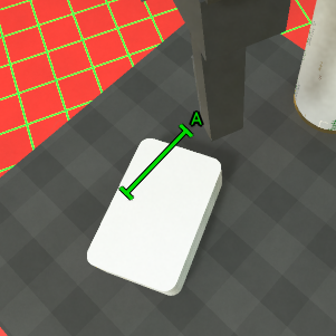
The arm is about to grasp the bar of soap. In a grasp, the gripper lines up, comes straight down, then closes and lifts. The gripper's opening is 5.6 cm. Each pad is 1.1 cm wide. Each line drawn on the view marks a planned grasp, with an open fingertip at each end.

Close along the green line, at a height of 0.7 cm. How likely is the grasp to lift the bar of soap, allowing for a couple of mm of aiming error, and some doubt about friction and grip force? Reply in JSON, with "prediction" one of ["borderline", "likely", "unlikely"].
{"prediction": "unlikely"}
